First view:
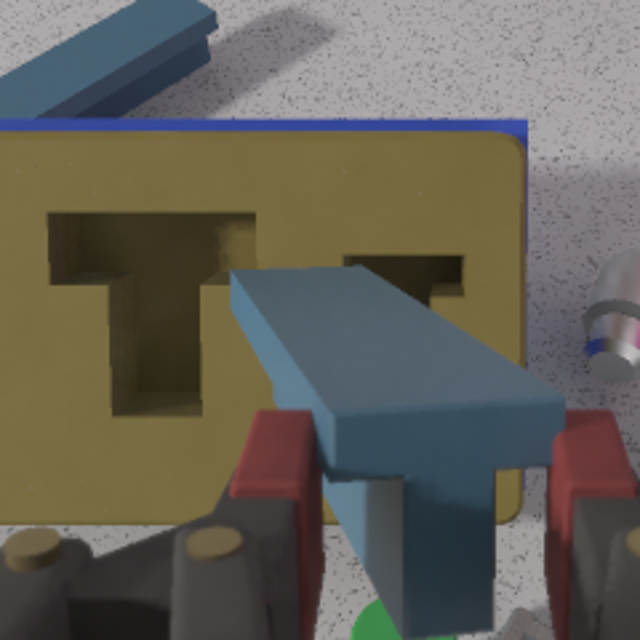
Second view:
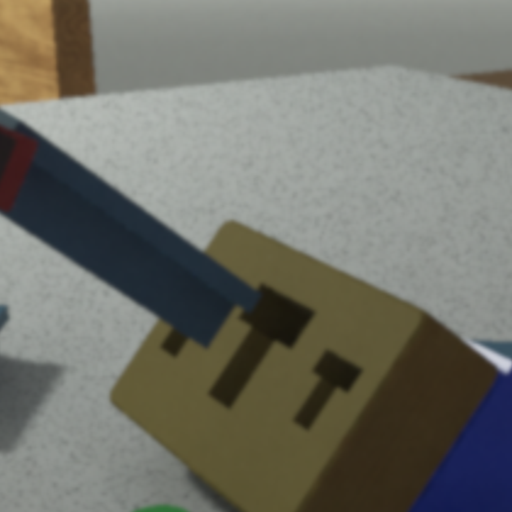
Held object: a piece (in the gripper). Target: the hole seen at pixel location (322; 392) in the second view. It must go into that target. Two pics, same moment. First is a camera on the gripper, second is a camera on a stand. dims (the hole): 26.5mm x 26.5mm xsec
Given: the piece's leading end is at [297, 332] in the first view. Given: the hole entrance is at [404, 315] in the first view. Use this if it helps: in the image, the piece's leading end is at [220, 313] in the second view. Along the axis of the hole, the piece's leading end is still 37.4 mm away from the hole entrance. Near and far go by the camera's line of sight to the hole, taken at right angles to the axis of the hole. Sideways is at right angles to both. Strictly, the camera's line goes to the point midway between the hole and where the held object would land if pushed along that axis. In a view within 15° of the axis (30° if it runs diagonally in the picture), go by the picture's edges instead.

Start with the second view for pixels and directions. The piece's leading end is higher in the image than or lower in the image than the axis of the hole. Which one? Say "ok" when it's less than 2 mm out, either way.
higher
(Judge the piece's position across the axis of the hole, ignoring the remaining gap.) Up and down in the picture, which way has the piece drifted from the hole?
Up
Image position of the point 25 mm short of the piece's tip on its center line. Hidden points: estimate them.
[170, 279]
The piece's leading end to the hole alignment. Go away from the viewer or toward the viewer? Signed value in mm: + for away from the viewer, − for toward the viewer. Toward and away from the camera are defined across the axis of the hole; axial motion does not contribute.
-19.0
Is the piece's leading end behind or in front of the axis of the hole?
behind
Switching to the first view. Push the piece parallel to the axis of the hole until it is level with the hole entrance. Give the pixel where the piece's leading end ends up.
[316, 302]
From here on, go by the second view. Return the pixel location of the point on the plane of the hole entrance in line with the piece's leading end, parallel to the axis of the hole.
[301, 369]
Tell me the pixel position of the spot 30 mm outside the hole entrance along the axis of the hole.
[256, 347]
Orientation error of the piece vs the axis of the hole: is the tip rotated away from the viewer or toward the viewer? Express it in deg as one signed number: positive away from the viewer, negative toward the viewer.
14
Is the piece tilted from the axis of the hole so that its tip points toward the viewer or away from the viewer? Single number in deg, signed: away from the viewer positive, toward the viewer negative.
14
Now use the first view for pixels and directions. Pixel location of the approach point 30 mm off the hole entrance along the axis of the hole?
[400, 340]
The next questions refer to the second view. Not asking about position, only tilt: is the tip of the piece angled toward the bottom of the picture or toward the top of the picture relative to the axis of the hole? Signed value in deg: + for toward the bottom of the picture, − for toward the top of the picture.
0
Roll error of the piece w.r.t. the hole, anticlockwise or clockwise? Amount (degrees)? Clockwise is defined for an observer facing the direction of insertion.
0 deg
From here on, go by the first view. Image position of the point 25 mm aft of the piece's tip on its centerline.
[318, 358]
